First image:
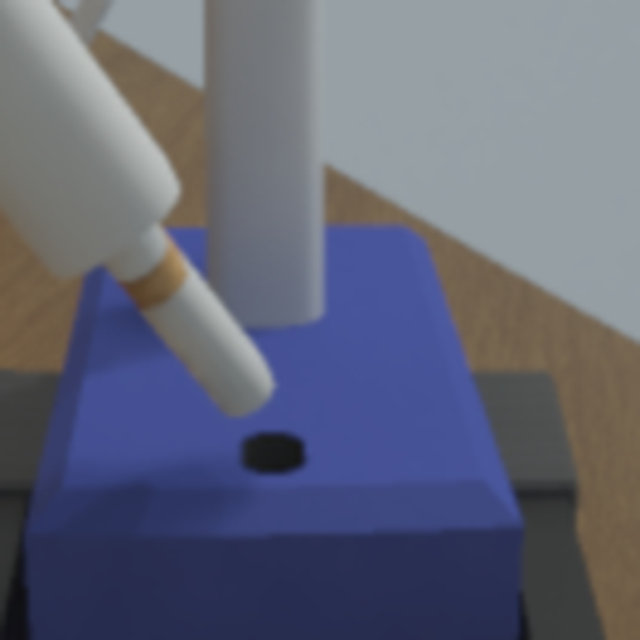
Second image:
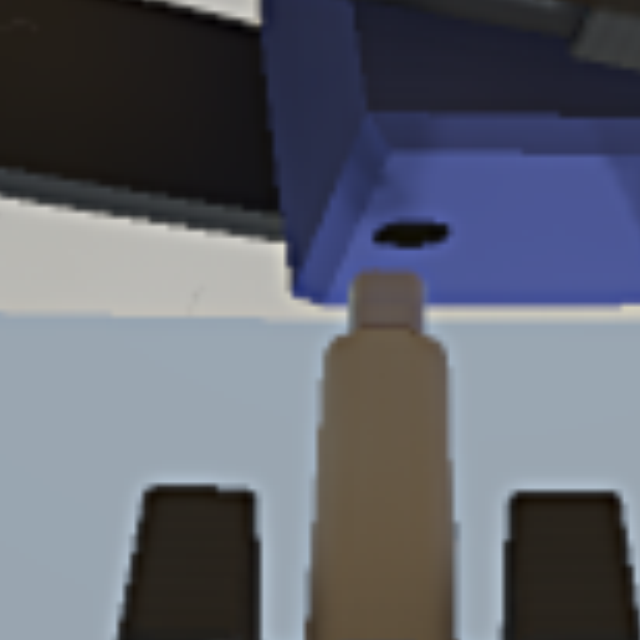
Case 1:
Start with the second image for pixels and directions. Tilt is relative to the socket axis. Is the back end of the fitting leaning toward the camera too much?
Yes
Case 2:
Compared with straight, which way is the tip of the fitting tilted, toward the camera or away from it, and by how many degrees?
Away from the camera, 34°
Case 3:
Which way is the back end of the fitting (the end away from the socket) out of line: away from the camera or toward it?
Toward it
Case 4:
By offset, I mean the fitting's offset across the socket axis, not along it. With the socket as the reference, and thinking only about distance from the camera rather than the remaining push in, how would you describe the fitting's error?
Closer to the camera than the target
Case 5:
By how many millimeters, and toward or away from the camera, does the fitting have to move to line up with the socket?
2.8 mm away from the camera.
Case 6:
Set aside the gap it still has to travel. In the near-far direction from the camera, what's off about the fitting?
It's too near the camera.
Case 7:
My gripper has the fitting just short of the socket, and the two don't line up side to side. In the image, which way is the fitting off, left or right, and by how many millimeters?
Left, 2.7 mm
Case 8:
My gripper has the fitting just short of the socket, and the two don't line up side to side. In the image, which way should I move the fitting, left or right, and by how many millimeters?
Right, 2.7 mm
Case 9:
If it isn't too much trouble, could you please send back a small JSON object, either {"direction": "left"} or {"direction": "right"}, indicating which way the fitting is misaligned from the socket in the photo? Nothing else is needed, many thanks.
{"direction": "left"}
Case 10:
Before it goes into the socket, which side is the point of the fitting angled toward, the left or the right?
It's angled toward the right.
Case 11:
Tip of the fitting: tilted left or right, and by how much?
Right by 4°
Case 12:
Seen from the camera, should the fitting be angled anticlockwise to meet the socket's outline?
No
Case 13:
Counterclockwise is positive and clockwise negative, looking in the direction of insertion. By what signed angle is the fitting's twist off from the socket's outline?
+11°
